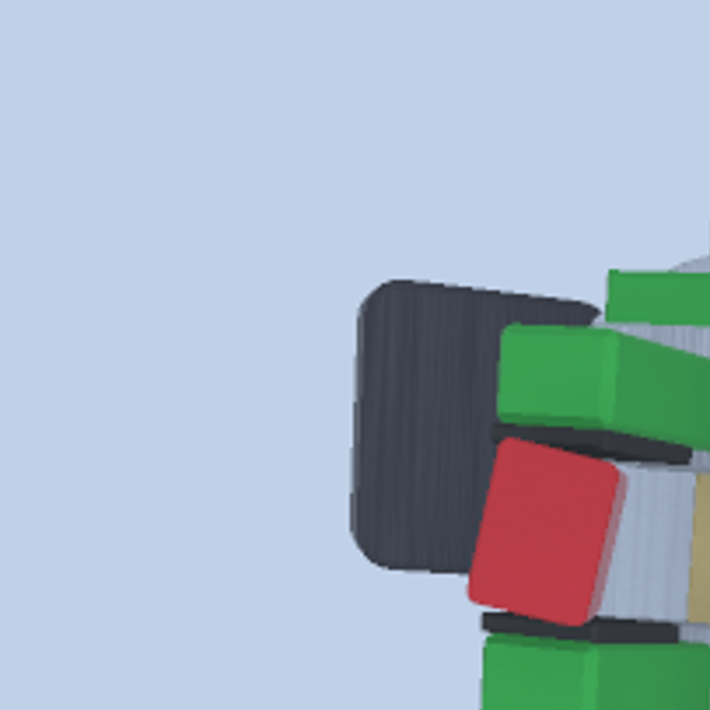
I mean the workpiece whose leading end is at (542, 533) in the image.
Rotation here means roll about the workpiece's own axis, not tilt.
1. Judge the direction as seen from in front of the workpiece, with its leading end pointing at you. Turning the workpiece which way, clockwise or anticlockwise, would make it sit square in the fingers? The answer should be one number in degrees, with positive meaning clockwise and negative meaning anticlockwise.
-9

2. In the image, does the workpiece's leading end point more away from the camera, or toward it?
toward
